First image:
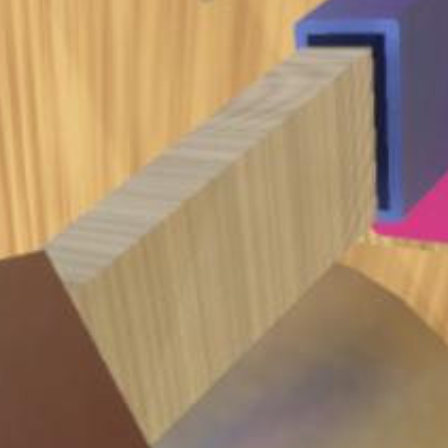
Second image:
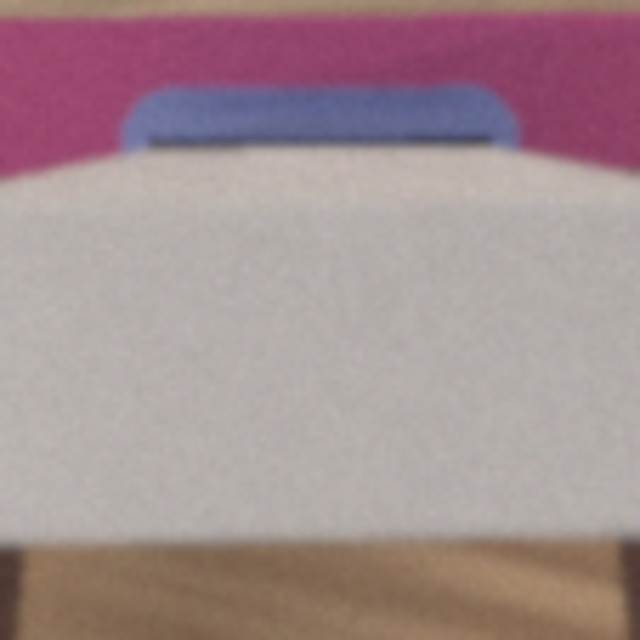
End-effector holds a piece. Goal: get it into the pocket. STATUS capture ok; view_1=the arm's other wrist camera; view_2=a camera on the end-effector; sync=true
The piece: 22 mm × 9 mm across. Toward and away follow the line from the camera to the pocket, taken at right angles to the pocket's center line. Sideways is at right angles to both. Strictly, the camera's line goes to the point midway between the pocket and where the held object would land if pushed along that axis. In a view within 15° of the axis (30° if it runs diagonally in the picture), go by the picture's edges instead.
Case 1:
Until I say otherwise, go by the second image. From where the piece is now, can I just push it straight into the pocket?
Yes. It's lined up and straight, so slide it straight in.

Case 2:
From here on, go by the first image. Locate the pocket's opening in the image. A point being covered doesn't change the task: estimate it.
[349, 124]

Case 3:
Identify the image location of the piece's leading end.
[339, 135]

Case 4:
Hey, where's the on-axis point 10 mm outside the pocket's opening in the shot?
[310, 158]

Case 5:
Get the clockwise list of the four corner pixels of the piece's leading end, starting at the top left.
[300, 47], [372, 47], [377, 219], [311, 211]

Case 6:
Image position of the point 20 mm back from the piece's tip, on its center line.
[257, 207]

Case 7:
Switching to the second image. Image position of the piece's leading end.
[318, 217]

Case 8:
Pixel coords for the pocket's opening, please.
[320, 213]

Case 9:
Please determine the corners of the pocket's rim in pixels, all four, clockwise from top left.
[145, 140], [493, 136], [494, 285], [148, 289]

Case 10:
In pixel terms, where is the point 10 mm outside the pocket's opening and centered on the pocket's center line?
[320, 220]

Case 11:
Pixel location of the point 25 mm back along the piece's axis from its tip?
[318, 238]

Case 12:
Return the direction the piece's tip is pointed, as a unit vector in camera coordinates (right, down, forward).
[-0.01, -0.05, 1.00]

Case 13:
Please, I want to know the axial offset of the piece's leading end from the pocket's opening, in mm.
3 mm

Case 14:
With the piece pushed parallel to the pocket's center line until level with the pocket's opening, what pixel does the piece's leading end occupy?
[318, 215]

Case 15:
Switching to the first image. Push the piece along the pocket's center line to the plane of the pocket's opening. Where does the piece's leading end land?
[350, 125]
